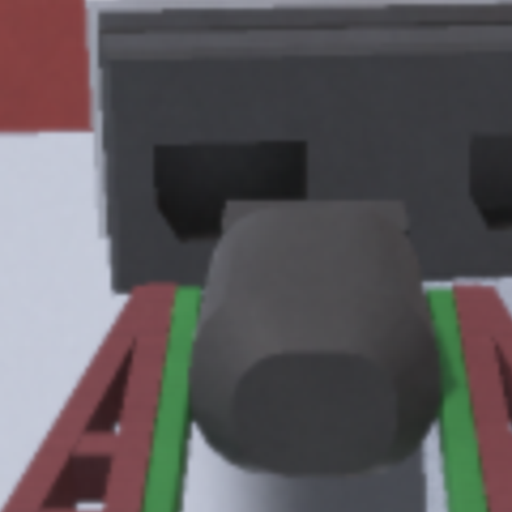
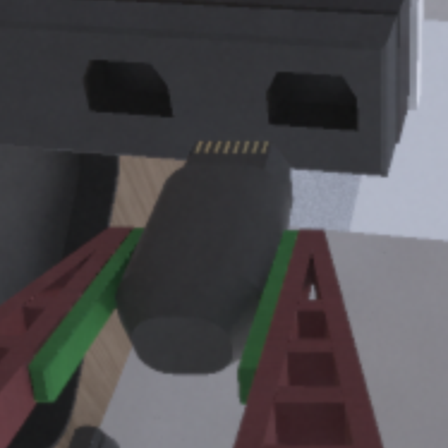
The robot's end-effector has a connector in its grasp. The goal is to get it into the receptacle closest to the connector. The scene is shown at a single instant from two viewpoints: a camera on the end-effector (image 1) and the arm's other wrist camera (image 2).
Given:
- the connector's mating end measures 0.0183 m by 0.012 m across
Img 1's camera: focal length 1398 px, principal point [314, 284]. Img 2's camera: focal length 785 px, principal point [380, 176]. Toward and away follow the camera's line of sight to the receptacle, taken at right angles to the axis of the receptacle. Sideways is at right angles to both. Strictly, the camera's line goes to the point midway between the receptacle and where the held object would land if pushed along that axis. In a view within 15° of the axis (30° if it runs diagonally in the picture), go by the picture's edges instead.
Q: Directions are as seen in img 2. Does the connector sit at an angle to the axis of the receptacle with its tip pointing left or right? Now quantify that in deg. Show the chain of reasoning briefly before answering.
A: Tip at [238, 170]
30 mm back along its center line: [201, 288]
If it were straight, that would be at [173, 287]
The difference has a component of 24.8 px right
At about 7.19 px/mm, that's 24.8 / 7.19 = 3.4 mm
Its tail end leans asin(3.4 / 30) = 7° that way, so its tip points left
So: Left, 7 deg

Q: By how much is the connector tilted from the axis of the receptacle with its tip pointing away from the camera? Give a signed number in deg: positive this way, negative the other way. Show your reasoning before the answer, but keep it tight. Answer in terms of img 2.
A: If it were straight, the connector would be seen about 39° from end-on
It's seen about 36° from end-on
Its tail end leans 39 - 36 = 3° towards the camera, so its tip points away from the camera
So: 3

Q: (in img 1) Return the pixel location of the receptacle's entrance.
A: [231, 192]

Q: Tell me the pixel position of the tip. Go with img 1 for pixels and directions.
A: [314, 255]

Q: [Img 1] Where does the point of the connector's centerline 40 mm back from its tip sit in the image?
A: [314, 408]

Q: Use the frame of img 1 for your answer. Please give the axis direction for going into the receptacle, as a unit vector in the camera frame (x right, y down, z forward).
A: [-0.13, -0.31, 0.94]

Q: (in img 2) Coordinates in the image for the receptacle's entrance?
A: [311, 101]

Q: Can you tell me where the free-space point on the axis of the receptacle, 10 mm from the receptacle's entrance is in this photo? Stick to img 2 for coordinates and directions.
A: [299, 126]

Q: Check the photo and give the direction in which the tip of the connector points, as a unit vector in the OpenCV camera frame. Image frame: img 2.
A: [0.02, -0.56, 0.83]

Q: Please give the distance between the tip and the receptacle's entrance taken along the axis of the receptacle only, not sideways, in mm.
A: 26.2 mm

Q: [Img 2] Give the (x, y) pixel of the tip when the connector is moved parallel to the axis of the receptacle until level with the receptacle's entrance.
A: [277, 97]

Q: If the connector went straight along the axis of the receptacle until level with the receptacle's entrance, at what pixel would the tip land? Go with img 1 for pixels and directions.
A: [286, 192]

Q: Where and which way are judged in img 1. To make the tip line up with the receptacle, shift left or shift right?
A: Left

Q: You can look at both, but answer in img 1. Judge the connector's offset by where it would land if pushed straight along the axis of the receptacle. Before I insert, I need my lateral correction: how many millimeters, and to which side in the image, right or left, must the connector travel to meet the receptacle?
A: 6.4 mm, left
